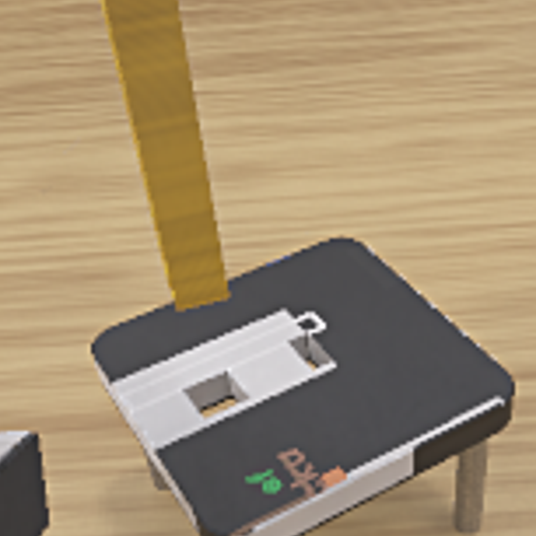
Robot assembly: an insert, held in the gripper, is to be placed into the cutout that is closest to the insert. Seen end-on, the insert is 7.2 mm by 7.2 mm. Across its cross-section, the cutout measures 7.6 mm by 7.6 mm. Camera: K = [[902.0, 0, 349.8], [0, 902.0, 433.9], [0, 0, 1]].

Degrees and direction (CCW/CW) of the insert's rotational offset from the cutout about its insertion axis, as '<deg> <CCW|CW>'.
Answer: 12.6 CW
